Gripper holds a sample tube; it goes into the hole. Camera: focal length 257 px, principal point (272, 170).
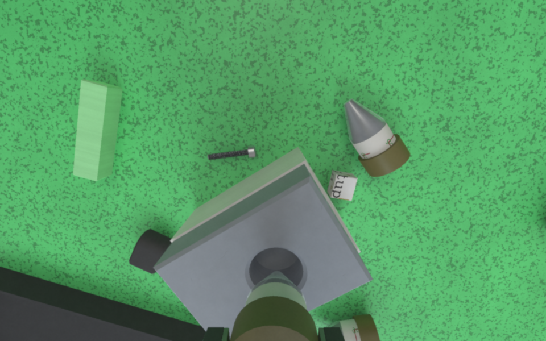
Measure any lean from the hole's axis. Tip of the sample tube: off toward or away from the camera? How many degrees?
Away, 6°
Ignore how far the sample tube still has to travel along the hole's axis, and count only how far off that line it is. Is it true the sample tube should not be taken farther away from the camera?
Yes
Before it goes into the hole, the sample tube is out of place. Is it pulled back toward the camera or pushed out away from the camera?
Pushed out
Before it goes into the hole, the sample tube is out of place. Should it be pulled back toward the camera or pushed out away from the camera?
Pulled back
